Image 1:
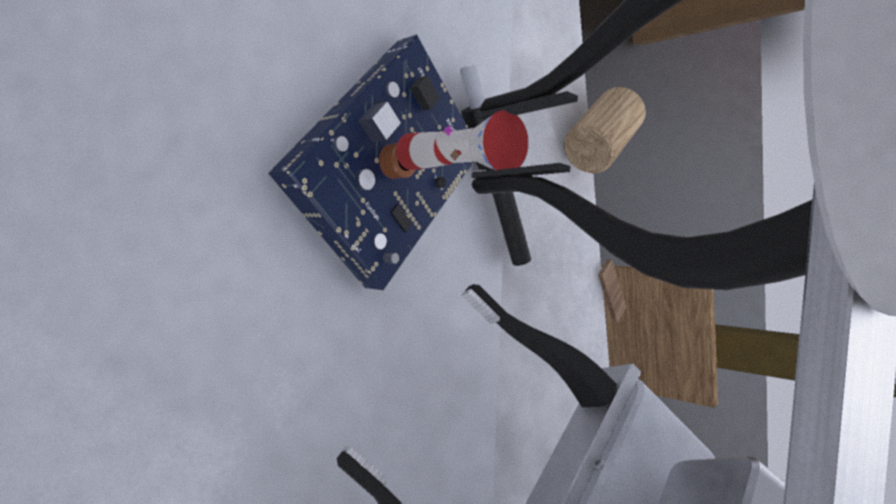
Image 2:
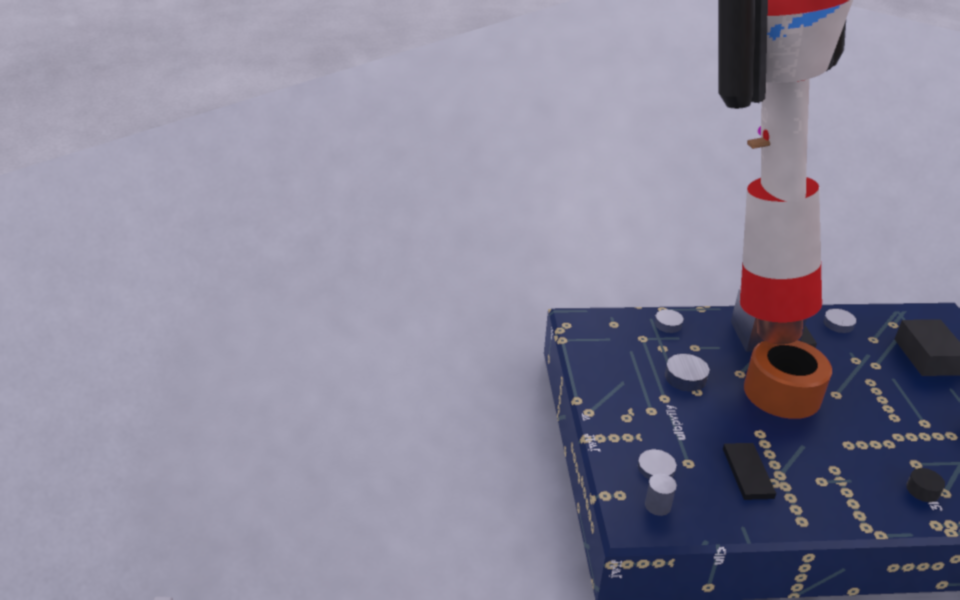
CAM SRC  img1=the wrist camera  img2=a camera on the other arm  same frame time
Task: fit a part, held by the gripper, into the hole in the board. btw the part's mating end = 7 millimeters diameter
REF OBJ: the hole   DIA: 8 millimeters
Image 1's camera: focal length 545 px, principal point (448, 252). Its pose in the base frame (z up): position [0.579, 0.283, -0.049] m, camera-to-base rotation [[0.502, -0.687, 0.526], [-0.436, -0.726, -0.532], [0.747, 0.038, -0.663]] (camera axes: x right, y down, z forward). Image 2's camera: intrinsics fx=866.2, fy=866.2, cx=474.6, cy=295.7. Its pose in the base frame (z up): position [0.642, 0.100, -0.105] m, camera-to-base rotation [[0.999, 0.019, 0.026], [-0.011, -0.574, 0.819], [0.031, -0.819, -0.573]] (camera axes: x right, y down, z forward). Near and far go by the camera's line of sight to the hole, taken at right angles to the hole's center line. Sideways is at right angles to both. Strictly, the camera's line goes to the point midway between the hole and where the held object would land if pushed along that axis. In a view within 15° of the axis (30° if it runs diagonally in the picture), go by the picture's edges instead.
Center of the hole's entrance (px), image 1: (405, 159)
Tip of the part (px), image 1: (402, 152)
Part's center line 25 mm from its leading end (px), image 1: (444, 148)
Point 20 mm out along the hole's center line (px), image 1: (446, 155)
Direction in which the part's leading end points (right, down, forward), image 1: [-0.60, -0.09, 0.80]
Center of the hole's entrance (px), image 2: (792, 360)
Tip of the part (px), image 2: (779, 333)
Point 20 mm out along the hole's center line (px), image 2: (824, 256)
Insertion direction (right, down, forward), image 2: [-0.03, 0.82, 0.57]
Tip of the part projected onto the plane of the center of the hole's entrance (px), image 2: (776, 344)
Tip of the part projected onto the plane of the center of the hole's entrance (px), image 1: (397, 153)
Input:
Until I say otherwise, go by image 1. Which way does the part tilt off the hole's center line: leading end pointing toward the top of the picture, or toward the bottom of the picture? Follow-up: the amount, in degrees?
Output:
1° up
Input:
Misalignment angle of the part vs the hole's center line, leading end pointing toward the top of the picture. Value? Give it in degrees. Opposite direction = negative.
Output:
1
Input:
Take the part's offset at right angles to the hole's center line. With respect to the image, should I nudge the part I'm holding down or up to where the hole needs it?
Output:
down
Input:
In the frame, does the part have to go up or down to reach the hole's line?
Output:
It has to go down in the frame.
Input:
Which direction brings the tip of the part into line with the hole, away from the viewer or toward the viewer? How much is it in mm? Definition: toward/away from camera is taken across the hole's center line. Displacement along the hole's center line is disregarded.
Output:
3.3 mm away
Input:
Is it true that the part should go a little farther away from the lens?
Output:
Yes
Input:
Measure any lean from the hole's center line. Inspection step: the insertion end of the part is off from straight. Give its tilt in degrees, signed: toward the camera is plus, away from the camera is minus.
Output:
-12°
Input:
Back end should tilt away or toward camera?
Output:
away
